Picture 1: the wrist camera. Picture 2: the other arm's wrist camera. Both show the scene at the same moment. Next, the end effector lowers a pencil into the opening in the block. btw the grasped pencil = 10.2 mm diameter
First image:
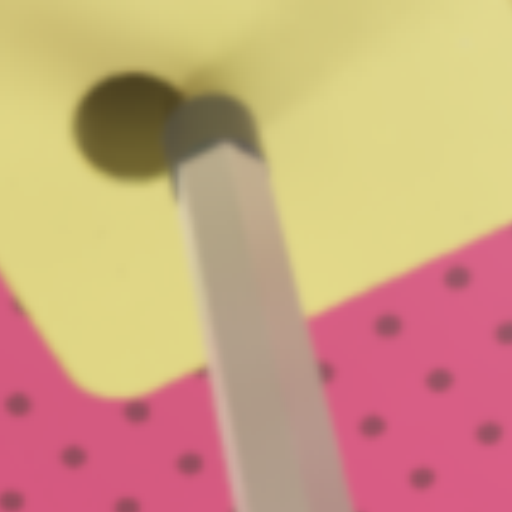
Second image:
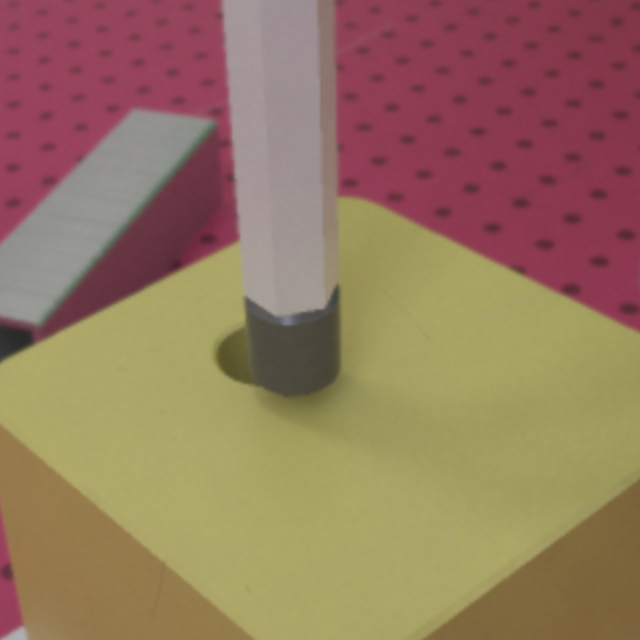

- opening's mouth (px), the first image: (133, 129)
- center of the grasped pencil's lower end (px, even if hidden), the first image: (210, 131)
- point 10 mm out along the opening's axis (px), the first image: (134, 173)
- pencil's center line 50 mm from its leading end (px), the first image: (268, 394)
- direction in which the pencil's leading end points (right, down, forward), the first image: [-0.07, -0.59, 0.81]
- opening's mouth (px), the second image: (271, 350)
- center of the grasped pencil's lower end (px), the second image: (295, 371)
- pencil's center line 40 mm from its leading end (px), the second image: (280, 44)
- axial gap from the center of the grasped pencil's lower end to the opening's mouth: 2.6 mm
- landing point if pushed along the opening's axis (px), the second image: (295, 389)
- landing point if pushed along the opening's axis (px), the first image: (209, 120)
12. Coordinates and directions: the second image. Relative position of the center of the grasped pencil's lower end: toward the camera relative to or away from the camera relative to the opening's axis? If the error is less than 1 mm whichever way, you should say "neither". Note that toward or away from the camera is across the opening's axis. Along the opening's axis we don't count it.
toward
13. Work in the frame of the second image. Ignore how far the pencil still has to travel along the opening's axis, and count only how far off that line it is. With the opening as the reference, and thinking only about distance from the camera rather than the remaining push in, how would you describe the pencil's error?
Closer to the camera than the target
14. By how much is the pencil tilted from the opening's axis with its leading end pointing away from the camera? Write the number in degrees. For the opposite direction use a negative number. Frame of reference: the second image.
+4.0
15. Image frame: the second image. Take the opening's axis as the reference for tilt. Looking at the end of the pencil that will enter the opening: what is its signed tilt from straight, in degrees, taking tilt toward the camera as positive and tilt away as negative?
-4.0°
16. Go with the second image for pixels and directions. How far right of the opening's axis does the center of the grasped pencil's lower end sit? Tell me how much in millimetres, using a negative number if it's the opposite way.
+2.6
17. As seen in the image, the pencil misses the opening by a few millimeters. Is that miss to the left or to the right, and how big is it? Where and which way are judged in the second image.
To the right, 2.6 mm
